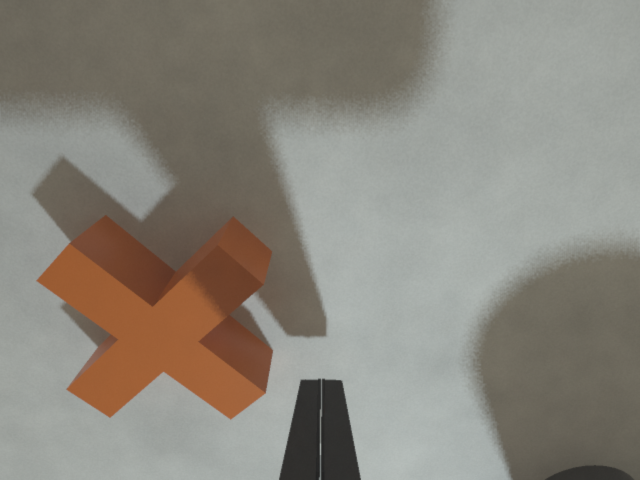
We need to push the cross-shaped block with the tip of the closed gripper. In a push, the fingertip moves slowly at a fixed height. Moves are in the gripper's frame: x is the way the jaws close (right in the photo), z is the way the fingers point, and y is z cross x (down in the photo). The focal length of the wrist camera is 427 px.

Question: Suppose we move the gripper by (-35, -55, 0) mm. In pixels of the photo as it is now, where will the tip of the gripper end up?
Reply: (203, 239)

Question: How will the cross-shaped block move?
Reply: It slides, and turns counterclockwise by about 35° (seen from above).
